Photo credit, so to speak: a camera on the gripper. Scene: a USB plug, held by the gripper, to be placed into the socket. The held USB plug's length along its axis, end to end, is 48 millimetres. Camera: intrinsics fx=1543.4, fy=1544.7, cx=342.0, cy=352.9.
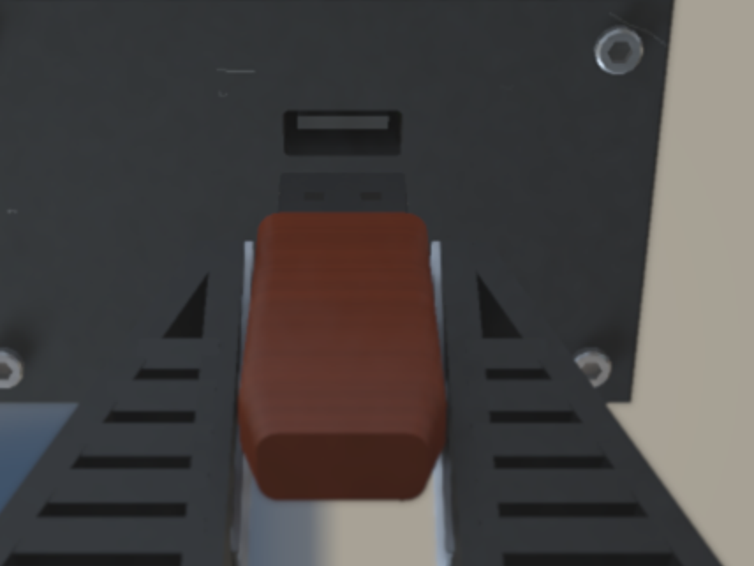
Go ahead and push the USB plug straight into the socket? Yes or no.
Yes. It's lined up and straight, so push it straight in.

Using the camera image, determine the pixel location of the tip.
(342, 193)

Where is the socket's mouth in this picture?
(342, 133)

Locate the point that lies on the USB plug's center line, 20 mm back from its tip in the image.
(342, 287)

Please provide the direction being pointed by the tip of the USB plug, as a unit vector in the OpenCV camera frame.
[0.00, -0.49, 0.87]

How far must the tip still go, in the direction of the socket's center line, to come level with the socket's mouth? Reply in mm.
15.9 mm

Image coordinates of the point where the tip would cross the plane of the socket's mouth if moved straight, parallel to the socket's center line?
(342, 133)

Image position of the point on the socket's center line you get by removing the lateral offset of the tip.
(342, 193)

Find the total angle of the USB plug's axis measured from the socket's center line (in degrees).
0.1°
